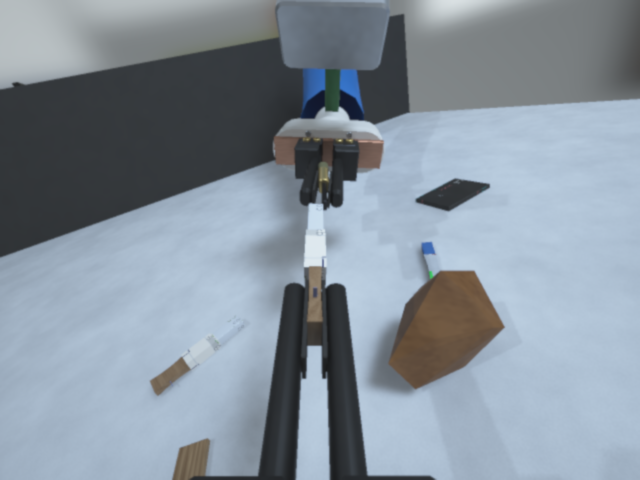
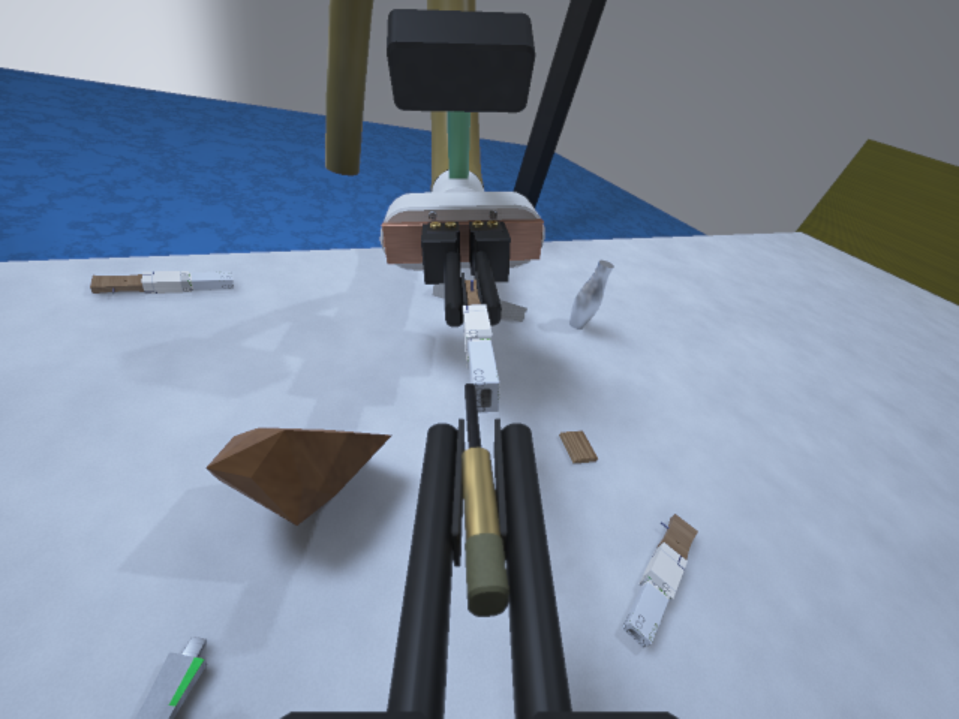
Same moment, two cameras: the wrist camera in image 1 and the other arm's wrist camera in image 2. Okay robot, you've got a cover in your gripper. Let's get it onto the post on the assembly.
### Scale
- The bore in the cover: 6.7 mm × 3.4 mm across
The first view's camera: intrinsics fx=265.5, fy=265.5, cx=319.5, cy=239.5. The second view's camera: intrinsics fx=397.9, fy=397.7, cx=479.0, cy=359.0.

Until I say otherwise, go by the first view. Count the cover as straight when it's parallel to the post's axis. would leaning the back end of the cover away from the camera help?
no

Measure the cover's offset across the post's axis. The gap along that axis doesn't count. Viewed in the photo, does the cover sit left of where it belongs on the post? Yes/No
Yes

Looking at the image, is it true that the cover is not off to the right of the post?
Yes

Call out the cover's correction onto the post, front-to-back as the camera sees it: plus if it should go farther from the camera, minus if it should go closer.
-3.4 mm

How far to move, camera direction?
3.4 mm toward the camera.

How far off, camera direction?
3.4 mm too far from the camera.
